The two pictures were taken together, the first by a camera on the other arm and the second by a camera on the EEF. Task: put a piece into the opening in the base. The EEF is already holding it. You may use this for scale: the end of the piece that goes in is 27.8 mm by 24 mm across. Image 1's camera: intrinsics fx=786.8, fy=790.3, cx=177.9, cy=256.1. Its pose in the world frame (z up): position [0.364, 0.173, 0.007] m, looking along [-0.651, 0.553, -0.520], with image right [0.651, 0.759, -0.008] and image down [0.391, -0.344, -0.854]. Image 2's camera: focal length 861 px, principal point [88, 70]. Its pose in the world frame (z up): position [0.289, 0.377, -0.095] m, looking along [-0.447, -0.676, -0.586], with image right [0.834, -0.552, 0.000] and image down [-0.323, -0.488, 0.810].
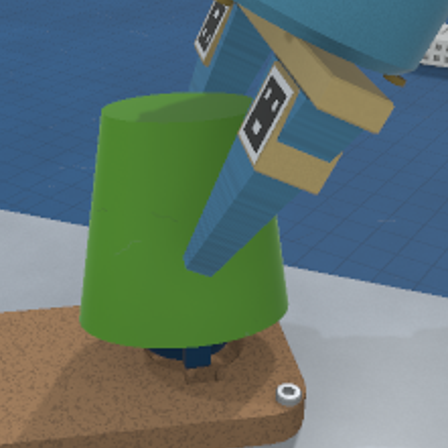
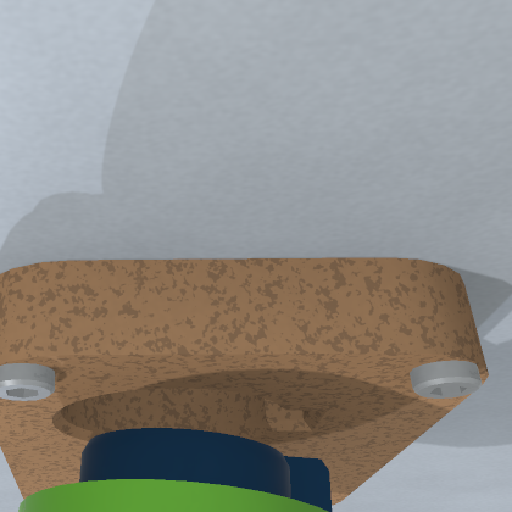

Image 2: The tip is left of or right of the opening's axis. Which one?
Right
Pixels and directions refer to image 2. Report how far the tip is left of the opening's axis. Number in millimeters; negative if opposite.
-2
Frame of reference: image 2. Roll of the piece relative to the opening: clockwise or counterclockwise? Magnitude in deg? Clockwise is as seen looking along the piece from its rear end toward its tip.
2.8° counterclockwise
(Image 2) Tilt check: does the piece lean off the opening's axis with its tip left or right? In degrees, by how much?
5.2° right
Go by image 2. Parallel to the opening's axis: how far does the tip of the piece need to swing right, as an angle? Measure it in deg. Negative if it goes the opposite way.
-5.2
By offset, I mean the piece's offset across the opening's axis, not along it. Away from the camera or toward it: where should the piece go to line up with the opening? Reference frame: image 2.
Toward it
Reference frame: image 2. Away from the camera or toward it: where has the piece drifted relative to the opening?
Away from it
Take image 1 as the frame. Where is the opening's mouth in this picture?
[193, 340]
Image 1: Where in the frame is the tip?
[185, 336]
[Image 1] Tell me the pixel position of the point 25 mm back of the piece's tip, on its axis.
[184, 249]
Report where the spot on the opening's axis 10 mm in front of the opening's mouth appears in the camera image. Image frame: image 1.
[193, 309]
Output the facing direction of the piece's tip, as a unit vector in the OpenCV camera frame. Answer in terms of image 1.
[0.02, 0.90, 0.44]
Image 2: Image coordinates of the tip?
[185, 454]
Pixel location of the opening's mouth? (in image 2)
[168, 421]
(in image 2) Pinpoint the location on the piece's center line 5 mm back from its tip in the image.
[183, 501]
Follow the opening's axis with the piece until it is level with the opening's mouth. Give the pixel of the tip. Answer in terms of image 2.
[183, 426]
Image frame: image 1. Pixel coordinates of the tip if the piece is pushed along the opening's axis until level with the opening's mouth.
[185, 345]
